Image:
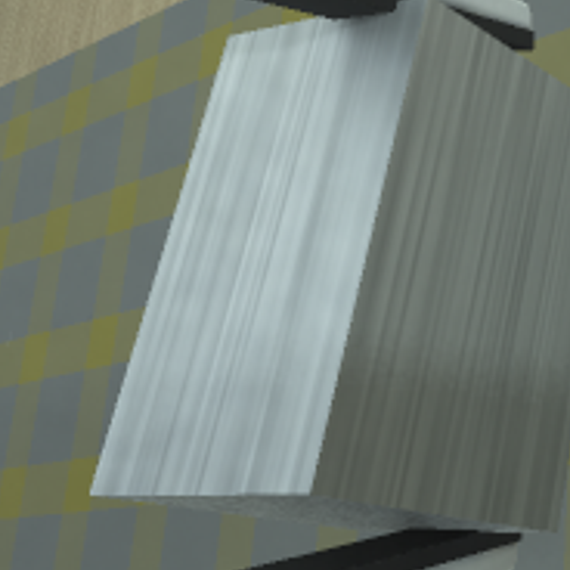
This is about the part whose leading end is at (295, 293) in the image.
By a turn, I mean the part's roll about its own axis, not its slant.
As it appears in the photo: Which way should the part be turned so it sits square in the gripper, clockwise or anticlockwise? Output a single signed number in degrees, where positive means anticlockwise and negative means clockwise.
16.8
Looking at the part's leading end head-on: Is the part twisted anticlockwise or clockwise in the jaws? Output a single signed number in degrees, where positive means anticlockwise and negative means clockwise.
16.8
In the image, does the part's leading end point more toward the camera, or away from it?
Away
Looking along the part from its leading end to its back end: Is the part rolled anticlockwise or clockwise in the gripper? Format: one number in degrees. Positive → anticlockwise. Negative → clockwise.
16.8
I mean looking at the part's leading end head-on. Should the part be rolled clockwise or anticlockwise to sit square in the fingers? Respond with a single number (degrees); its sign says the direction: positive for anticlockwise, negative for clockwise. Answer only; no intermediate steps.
-16.8
